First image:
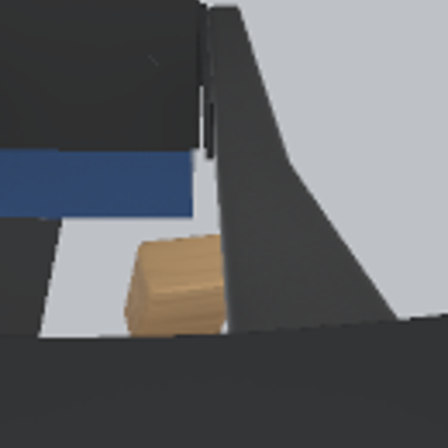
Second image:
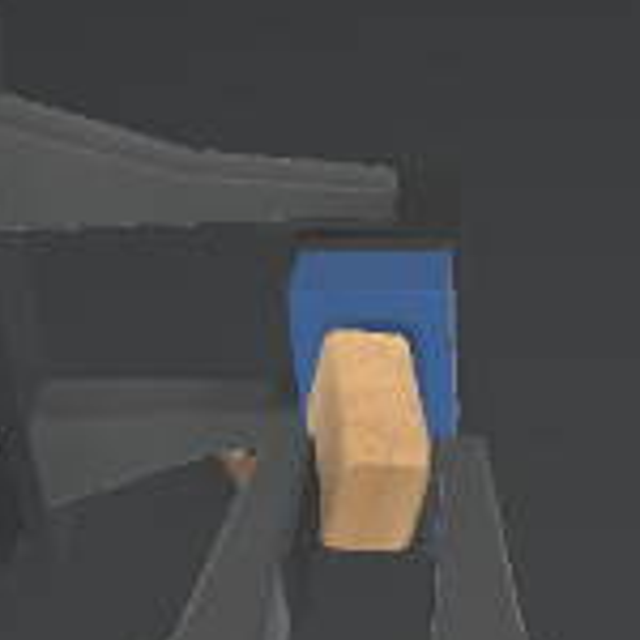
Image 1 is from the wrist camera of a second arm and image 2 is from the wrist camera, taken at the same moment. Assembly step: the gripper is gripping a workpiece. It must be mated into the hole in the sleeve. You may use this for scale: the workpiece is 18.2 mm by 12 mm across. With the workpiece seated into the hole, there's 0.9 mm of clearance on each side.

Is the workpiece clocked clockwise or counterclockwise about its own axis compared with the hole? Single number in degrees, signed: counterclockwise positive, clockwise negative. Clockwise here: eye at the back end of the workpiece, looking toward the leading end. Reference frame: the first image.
-16

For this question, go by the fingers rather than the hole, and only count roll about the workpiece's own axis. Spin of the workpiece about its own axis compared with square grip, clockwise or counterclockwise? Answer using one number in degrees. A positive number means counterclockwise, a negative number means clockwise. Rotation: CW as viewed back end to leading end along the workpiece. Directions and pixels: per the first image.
-17

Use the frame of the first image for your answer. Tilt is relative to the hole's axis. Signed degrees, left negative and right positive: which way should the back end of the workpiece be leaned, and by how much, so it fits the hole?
+10°

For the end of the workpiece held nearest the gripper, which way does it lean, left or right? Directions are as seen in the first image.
left

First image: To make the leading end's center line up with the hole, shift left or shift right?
Left

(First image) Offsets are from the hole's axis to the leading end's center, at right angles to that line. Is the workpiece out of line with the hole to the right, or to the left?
right

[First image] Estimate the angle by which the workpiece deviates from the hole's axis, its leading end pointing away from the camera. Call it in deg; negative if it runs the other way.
-12

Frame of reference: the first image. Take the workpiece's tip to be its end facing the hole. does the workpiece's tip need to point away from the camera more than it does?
yes
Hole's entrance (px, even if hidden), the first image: (101, 171)
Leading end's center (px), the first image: (190, 261)
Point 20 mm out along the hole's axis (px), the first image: (110, 252)
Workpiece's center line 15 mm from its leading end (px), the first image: (177, 301)
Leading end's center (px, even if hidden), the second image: (355, 377)
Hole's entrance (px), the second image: (373, 379)
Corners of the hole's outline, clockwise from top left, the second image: (327, 327), (411, 326), (418, 428), (338, 428)
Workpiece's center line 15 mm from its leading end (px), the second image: (368, 453)
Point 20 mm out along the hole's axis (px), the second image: (363, 450)
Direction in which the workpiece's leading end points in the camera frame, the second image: [-0.26, -0.61, 0.75]
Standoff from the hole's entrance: 2.25 cm
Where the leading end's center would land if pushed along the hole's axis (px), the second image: (369, 301)
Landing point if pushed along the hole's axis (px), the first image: (185, 170)

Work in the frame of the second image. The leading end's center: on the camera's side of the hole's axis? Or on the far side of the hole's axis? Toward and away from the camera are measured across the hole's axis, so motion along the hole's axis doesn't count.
Camera's side

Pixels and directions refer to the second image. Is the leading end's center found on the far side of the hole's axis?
No
